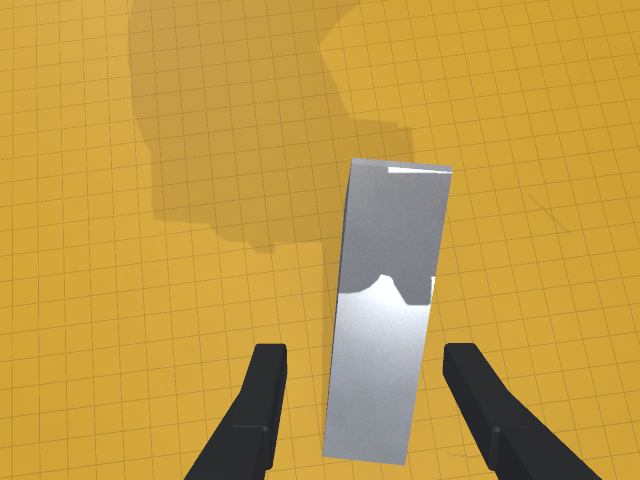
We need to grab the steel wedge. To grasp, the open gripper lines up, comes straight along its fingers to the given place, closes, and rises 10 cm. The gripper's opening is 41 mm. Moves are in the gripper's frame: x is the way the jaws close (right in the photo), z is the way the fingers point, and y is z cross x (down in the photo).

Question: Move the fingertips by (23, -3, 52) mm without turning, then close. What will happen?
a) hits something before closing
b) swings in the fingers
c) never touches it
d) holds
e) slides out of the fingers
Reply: a
